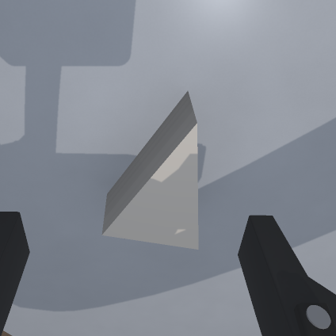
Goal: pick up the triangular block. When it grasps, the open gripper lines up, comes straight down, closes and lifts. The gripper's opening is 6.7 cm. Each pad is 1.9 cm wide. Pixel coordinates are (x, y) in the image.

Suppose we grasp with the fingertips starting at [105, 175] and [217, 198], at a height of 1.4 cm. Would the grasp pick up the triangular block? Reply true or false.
true
